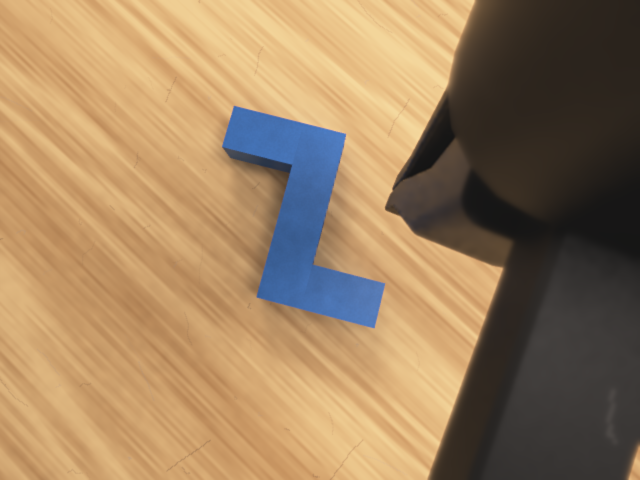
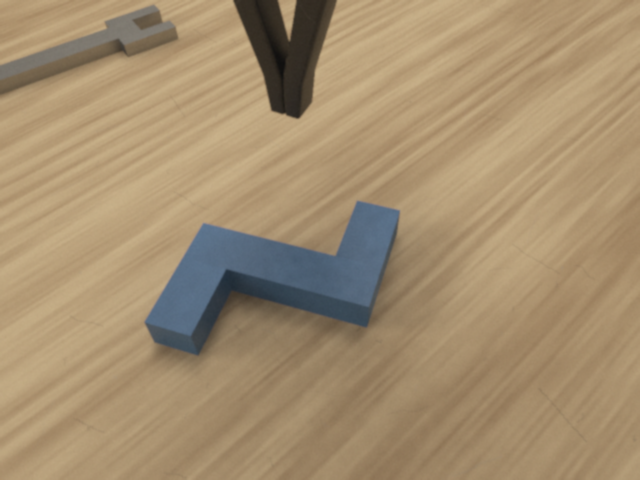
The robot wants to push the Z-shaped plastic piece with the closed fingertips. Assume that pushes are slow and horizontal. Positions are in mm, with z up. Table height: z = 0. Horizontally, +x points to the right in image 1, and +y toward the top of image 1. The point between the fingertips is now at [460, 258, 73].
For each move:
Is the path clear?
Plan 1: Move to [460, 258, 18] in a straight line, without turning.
Yes
